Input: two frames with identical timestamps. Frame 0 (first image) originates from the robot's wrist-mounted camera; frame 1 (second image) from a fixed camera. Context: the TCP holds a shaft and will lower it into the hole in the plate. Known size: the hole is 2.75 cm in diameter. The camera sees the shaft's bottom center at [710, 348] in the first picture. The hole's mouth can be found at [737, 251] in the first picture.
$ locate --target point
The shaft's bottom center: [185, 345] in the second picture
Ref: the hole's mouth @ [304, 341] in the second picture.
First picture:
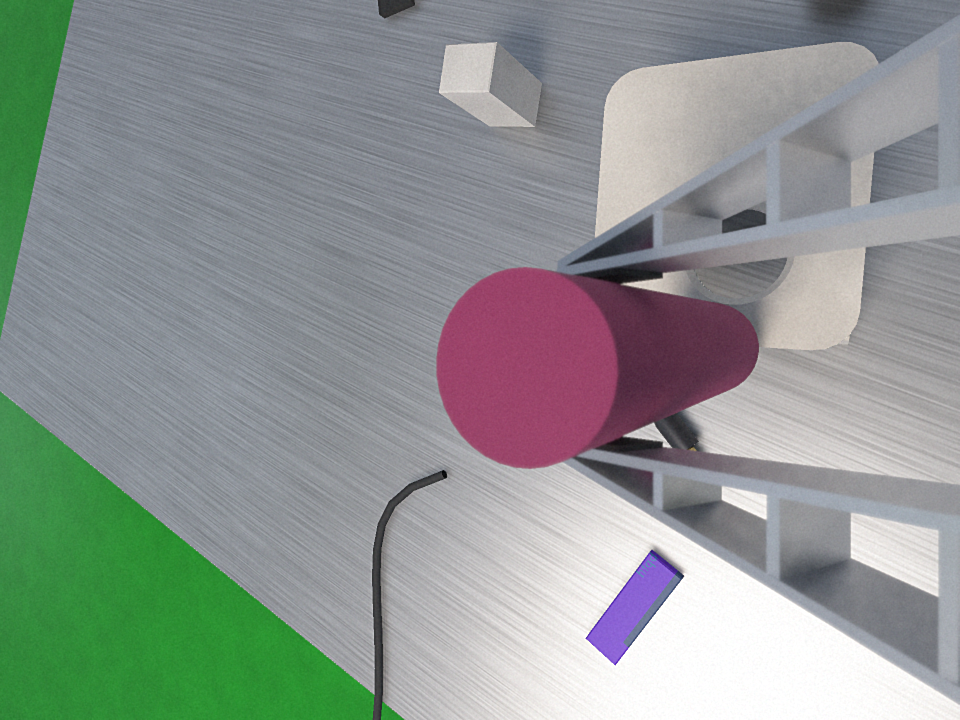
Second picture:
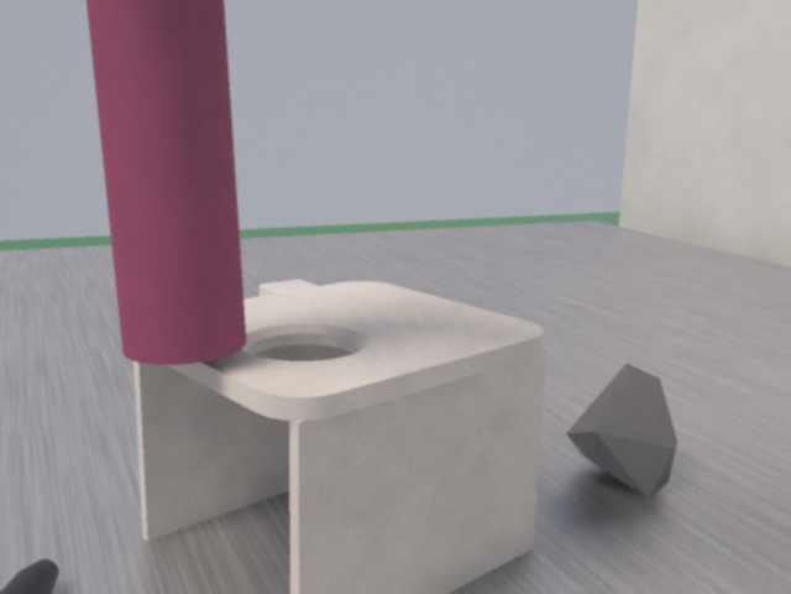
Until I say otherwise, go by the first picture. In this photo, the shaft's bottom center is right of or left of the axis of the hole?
left

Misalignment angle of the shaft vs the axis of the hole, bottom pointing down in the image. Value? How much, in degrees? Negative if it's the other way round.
-2

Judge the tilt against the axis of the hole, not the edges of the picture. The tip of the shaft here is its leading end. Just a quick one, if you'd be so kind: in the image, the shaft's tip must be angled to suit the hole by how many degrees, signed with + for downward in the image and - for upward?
+2°

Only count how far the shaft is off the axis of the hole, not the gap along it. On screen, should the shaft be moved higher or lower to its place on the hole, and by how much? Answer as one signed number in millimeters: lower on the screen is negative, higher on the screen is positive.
+29 mm

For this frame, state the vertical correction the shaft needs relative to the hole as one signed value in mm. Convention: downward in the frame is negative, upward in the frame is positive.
+29 mm

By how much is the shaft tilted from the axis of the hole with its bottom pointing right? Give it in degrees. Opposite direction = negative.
1
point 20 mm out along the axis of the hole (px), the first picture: [727, 241]
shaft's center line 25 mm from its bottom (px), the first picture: [691, 350]
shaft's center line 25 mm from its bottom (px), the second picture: [176, 235]
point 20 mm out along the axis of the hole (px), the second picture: [303, 260]
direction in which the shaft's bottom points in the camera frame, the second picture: [0.02, 0.97, 0.24]
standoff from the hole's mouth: 3 mm
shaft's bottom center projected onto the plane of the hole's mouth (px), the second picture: [186, 359]
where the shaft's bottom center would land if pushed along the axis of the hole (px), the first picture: [712, 348]

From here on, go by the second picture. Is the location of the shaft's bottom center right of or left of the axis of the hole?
left

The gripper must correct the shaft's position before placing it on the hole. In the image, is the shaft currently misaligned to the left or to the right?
To the left
